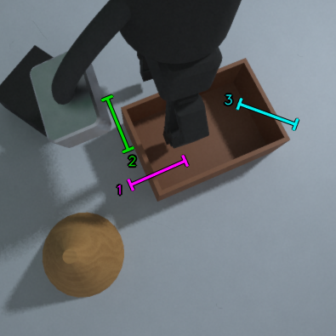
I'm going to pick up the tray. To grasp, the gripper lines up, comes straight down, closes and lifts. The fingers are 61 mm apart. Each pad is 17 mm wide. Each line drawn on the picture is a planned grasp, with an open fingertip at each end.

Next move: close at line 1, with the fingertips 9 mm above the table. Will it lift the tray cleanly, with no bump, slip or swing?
Yes.
